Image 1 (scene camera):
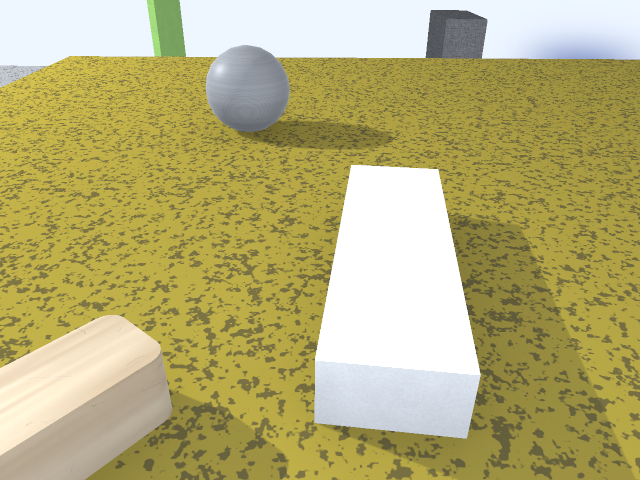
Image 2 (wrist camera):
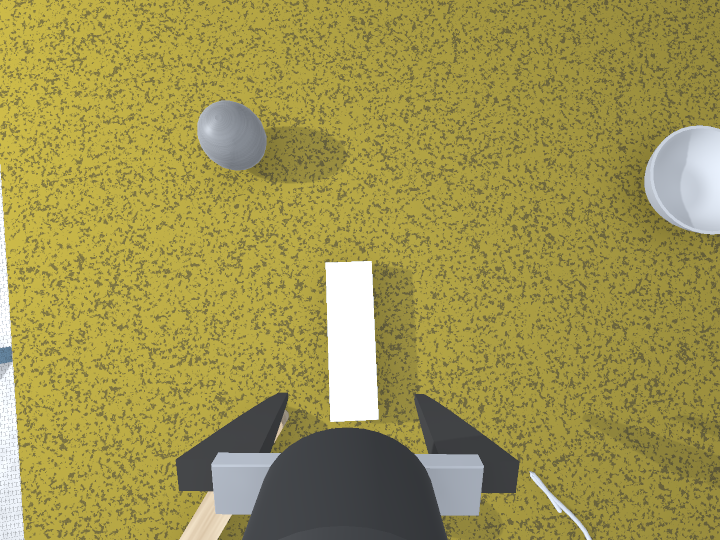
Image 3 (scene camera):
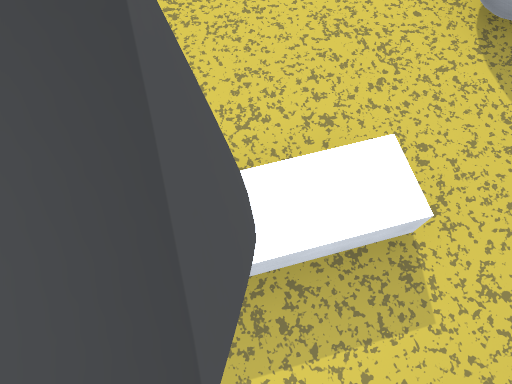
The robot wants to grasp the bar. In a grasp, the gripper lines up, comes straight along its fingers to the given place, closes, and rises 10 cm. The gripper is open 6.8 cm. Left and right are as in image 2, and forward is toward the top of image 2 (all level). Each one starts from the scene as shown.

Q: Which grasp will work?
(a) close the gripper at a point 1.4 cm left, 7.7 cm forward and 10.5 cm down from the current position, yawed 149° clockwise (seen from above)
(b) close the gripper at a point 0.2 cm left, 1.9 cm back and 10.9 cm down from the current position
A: (b)

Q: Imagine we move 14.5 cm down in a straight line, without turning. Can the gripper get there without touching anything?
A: No

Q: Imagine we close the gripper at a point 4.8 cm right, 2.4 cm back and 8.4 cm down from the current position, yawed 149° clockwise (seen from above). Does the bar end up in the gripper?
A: No

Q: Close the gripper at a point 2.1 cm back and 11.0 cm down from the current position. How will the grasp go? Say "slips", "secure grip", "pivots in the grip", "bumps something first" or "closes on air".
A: secure grip

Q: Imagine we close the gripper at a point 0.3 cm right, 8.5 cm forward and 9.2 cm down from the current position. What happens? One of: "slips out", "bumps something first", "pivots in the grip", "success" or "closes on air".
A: closes on air

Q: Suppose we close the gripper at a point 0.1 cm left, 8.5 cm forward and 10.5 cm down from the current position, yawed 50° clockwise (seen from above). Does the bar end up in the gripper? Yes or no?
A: No

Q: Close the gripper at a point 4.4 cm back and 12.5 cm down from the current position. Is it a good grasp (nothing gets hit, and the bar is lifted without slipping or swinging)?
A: Yes

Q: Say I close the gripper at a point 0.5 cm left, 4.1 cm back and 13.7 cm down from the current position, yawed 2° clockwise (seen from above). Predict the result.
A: A finger hits the table on the way in.
